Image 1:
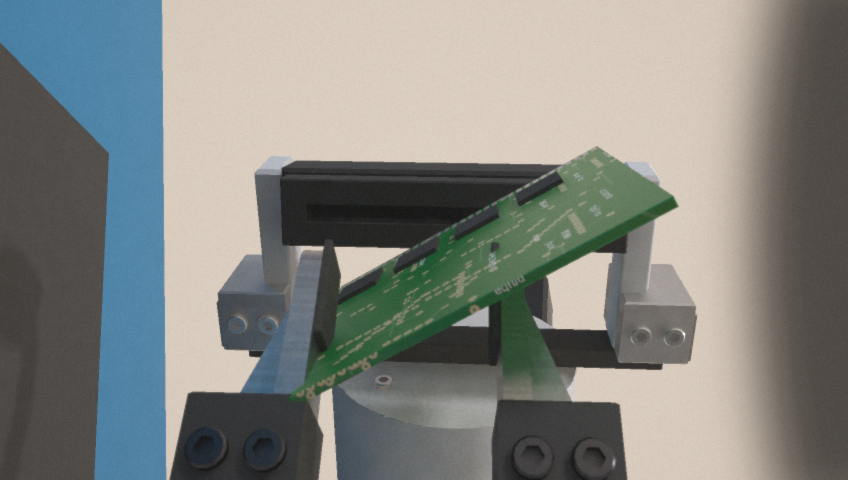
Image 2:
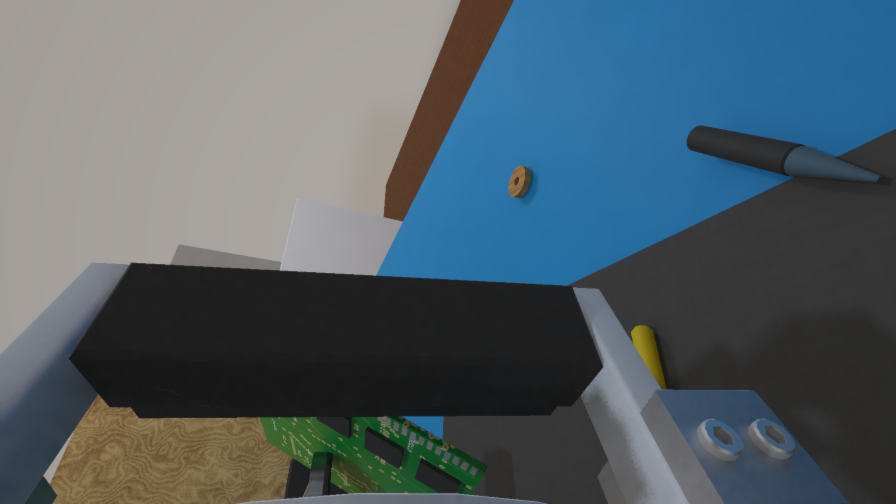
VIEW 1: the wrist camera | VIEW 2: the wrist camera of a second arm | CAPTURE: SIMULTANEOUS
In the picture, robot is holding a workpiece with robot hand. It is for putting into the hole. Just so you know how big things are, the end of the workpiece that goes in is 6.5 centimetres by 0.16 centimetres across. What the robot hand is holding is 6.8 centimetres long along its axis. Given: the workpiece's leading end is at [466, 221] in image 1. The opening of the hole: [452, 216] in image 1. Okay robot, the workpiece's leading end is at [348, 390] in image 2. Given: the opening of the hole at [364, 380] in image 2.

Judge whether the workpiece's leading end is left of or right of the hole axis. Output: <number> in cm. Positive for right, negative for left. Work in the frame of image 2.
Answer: -0.33
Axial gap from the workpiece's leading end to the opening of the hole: 0.30 cm
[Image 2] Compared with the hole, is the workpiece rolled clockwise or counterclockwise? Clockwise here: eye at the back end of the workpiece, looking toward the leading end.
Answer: Counterclockwise
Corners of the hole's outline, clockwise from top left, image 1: [305, 204], [603, 210], [602, 227], [306, 221]
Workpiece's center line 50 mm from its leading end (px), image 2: [349, 471]
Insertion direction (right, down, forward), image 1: [0.06, -0.22, 0.97]
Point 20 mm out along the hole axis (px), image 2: [361, 421]
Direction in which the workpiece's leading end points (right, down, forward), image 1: [0.07, -0.22, 0.97]
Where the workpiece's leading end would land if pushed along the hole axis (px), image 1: [466, 218]
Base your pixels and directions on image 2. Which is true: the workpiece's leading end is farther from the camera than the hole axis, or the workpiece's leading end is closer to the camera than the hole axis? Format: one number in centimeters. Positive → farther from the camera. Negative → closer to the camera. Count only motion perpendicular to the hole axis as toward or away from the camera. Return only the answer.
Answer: -0.04
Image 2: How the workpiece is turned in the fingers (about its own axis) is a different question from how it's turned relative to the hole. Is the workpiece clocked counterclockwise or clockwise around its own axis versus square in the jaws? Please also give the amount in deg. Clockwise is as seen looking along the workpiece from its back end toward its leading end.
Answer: Counterclockwise, 30°
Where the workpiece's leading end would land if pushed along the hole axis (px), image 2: [348, 383]
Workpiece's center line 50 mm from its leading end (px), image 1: [459, 282]
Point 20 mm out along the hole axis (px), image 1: [449, 234]
